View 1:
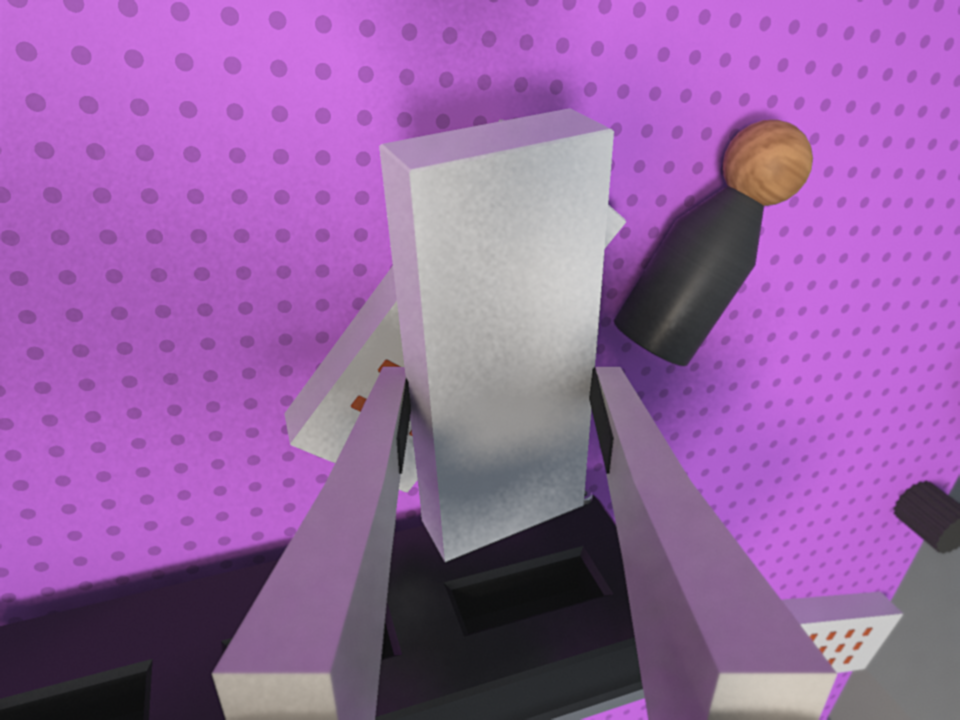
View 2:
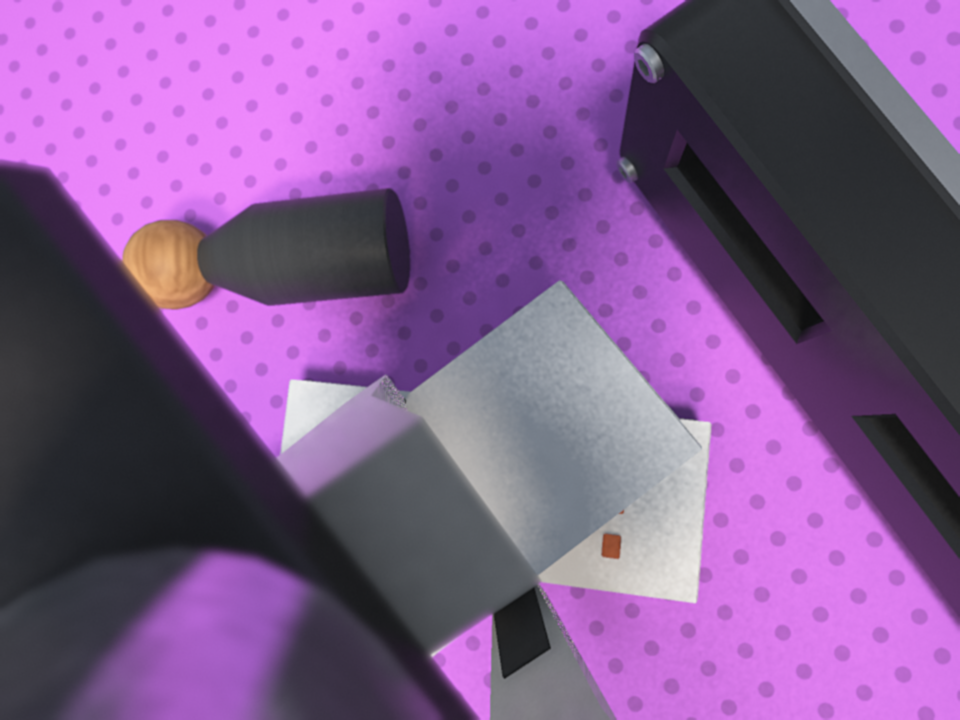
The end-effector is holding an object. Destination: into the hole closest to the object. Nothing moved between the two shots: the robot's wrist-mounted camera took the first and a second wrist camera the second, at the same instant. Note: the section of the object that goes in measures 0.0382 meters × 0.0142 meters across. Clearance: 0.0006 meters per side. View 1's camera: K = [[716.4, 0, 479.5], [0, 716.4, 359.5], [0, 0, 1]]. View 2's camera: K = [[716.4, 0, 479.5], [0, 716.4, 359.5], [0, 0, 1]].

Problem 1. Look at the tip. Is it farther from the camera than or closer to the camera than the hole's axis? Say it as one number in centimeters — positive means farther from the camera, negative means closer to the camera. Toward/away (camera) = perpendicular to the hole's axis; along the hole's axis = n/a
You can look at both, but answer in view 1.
-0.28

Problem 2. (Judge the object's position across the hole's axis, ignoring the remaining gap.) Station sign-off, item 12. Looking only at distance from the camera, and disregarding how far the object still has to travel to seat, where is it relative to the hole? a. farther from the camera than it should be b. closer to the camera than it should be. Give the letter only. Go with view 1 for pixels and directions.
b

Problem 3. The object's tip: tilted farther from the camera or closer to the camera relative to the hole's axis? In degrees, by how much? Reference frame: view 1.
5° farther

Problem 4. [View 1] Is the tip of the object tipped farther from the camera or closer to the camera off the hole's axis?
Farther

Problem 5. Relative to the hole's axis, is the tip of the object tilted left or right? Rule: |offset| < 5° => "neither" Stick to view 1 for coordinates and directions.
neither

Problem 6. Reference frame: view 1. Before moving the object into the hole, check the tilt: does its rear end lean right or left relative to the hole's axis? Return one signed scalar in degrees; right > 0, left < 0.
-1

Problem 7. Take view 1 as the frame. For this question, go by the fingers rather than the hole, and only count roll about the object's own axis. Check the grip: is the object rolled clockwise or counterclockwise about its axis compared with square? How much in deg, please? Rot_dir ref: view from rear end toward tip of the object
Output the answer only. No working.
26° counterclockwise

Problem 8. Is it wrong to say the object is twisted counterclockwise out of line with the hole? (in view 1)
No

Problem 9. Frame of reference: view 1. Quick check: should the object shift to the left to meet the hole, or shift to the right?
It should shift to the right.

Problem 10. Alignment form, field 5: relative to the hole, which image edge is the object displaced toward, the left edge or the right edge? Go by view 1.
Left edge
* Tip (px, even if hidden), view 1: [503, 513]
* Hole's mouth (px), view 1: [527, 588]
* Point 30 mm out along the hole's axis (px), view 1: [531, 506]
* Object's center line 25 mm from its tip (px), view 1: [502, 440]
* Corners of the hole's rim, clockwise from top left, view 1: [451, 585], [580, 551], [605, 591], [468, 629]
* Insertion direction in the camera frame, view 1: [0.00, 0.86, 0.52]
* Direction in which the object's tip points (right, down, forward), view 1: [0.03, 0.81, 0.59]
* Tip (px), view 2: [627, 369]
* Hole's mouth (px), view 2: [739, 242]
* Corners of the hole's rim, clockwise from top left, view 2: [681, 140], [822, 324], [793, 336], [669, 172]
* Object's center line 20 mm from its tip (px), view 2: [540, 435]
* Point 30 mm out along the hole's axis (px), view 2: [601, 335]
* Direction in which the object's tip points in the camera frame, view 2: [0.80, -0.60, 0.03]
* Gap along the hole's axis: 2.97 cm
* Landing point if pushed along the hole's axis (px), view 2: [765, 276]
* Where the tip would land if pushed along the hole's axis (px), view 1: [501, 595]
